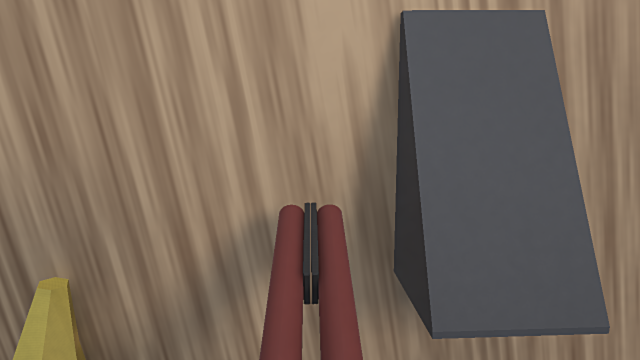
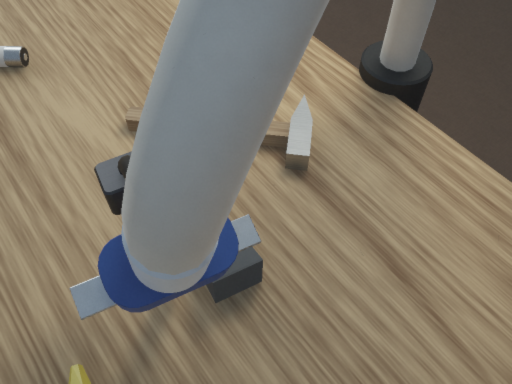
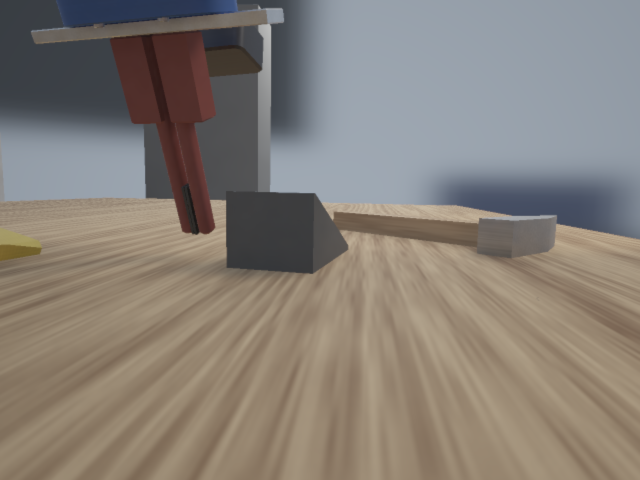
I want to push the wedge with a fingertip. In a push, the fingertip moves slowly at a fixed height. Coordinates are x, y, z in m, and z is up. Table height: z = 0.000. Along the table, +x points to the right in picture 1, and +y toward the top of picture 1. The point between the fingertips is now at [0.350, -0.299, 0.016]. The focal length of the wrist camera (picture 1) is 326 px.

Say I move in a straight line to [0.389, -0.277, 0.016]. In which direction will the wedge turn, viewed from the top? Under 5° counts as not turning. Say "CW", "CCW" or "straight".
CW

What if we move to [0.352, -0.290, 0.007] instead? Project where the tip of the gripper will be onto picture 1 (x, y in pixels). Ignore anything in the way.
[314, 185]
